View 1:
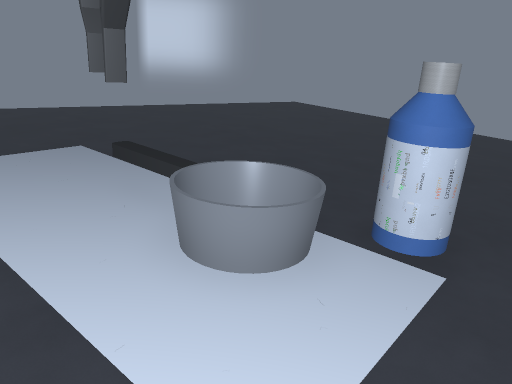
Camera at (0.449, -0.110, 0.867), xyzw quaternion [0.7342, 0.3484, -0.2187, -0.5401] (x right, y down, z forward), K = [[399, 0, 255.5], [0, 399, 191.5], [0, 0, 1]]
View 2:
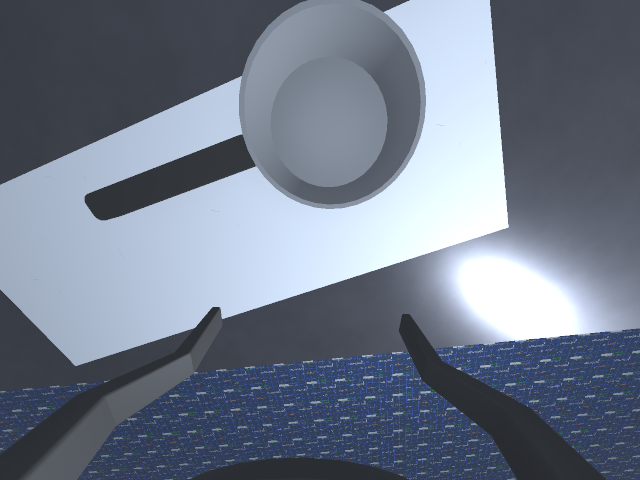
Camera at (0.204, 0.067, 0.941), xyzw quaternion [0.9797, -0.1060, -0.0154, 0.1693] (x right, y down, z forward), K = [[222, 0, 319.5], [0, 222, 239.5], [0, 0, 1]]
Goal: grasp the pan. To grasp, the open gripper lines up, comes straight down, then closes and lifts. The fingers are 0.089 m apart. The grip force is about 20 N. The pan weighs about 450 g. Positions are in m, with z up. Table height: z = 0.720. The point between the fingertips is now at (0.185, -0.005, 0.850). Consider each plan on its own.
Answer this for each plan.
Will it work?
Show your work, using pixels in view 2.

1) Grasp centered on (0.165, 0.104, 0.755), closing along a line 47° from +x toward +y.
Open fingertips: (233, 175) and (285, 59)
Their height above the table: 0.035 m
Way in: a finger hits the pan at (218, 177).
Answer: No.

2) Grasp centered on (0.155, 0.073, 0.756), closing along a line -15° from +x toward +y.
Open fingertips: (199, 164) and (313, 170)
Their height above the table: 0.036 m
Way in: a finger hits the pan at (185, 156).
Answer: No.
